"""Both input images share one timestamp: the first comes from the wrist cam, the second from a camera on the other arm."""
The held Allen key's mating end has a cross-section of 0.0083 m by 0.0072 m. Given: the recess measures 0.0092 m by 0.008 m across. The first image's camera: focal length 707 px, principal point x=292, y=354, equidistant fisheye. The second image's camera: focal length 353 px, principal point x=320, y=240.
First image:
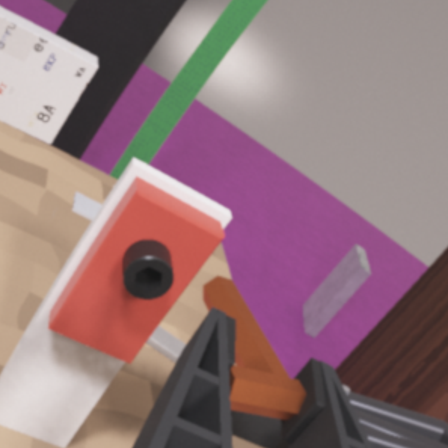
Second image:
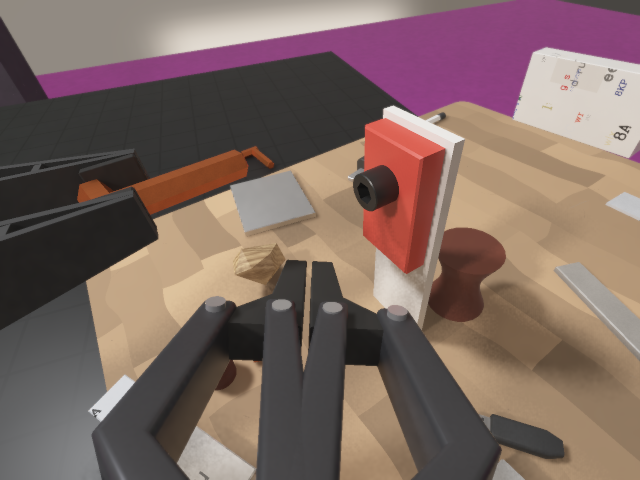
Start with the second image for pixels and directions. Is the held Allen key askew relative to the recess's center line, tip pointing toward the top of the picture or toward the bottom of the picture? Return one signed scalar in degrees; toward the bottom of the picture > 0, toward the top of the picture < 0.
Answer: -2

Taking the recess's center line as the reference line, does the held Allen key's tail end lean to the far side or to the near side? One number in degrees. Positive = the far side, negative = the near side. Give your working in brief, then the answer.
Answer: If it were straight, the held Allen key would be seen about 76° from end-on
It's seen about 65° from end-on
Its tail end leans 76 - 65 = 11° to the near side, so its tip points to the far side
Final answer: -11

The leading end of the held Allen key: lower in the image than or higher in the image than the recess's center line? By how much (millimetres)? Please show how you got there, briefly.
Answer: Tip at x=241, y=162, recess at x=364, y=193
Gap along the axis ≈ 44.1 mm
Pushed straight in, it lands at x=363, y=120
Its miss has a component of 67.9 px toward the top of the picture
Scale that way ≈ 2.79 px/mm
Offset = 67.9 / 2.79 = 24.3 mm
Final answer: 24.3 mm higher

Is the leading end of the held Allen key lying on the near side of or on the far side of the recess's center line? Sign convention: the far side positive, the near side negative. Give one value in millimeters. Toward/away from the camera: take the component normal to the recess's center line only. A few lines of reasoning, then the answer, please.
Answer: The second image: tip at x=241, y=162, recess at x=364, y=193
The first image: tip at x=216, y=288, recess at x=148, y=279
Let g be the gap along the axis, d the offset away from the second image's camera, and s the offset downward in the second image
s ≈ -24.4 mm
In the second image it looks 29.2 mm out along the axis: 0.87 g + 0.49 d + 0.05 s = 29.2
In the first image it looks 15.6 mm across the axis (right is positive): -1.0 d + 0.02 s = 15.6
Solving: g = 44.0 mm, d = -16.1 mm
Final answer: -16.1
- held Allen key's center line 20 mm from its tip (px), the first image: x=246, y=342
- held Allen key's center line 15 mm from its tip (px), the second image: x=194, y=180
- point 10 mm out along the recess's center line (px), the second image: x=342, y=202
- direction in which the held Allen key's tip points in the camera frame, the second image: [0.75, -0.43, 0.51]
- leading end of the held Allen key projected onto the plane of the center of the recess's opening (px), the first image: x=198, y=202

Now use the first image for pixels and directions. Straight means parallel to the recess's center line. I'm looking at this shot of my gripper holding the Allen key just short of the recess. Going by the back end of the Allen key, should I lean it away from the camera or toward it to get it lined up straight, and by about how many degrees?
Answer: Toward the camera, 3°
